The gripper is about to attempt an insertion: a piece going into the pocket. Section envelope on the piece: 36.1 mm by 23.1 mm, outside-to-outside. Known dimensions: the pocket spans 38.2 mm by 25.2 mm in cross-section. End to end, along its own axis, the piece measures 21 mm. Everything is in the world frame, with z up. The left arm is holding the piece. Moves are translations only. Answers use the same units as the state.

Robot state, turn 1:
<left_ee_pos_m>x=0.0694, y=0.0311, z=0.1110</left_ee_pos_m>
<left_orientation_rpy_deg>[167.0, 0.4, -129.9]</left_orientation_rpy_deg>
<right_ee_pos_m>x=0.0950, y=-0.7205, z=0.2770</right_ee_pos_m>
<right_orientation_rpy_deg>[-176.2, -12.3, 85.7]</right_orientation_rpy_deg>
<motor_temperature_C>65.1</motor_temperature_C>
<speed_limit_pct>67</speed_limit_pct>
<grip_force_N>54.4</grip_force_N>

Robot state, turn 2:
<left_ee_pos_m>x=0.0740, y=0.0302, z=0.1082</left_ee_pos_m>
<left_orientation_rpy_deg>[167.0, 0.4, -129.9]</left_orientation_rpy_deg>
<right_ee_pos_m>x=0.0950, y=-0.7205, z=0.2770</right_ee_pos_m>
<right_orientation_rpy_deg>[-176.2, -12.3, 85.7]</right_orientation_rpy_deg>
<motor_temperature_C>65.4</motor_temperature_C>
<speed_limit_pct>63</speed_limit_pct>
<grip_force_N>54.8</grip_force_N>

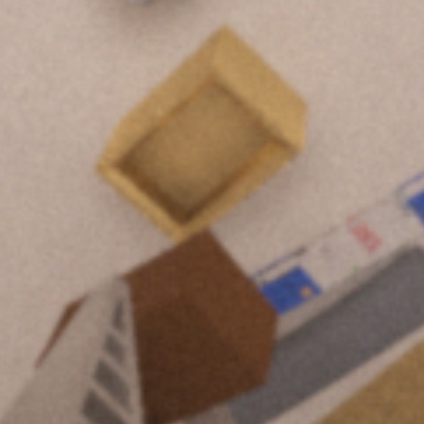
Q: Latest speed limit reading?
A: 63%

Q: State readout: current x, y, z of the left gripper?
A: x=0.0740, y=0.0302, z=0.1082
